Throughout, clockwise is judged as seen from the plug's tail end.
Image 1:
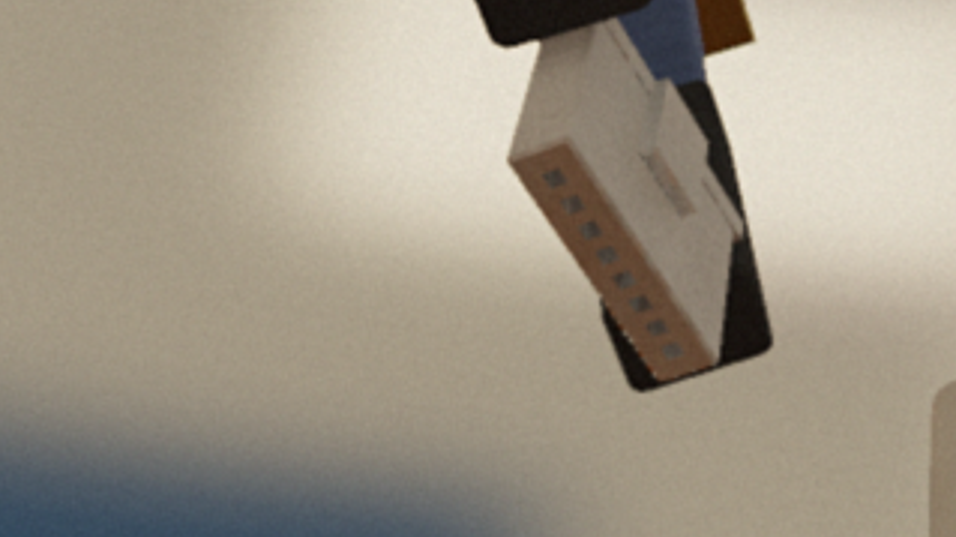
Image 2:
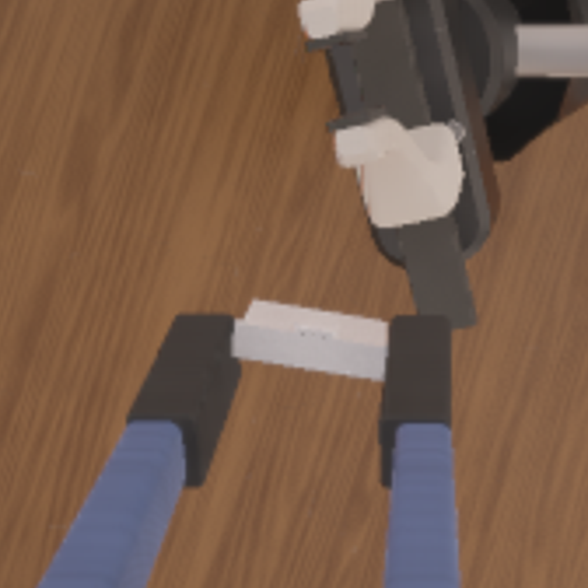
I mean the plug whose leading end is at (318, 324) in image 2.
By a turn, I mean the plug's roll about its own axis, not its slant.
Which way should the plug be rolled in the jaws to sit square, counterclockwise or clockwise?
Counterclockwise

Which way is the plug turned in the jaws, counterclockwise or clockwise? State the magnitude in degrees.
Clockwise, 10°
